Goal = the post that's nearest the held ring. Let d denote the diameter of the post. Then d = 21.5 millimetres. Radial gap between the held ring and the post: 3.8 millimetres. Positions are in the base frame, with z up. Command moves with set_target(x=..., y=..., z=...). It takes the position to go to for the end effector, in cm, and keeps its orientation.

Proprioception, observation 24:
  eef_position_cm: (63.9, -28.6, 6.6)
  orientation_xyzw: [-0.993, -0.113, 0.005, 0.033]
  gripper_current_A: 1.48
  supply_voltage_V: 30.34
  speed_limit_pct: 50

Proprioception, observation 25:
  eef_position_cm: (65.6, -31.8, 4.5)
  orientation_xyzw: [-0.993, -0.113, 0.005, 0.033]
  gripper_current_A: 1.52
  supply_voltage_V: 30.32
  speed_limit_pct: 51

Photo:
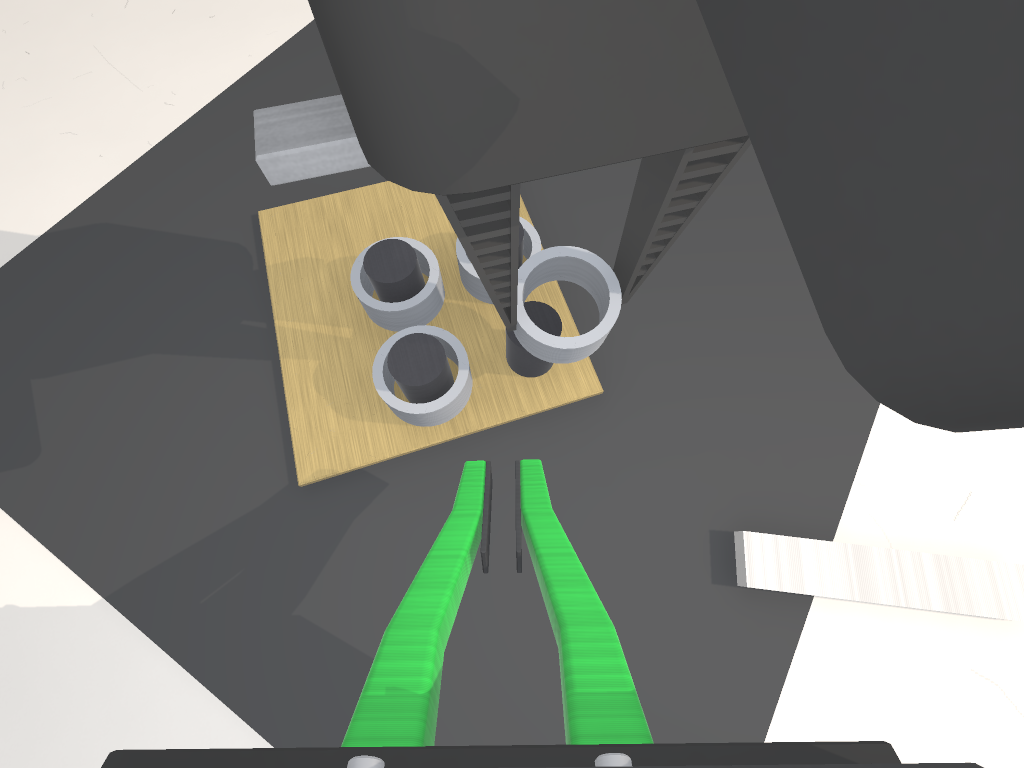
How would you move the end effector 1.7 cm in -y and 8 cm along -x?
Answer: set_target(x=57.6, y=-33.5, z=4.5)
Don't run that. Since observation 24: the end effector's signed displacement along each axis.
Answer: (1.7, -3.2, -2.1)
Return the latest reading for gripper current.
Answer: 1.52 A
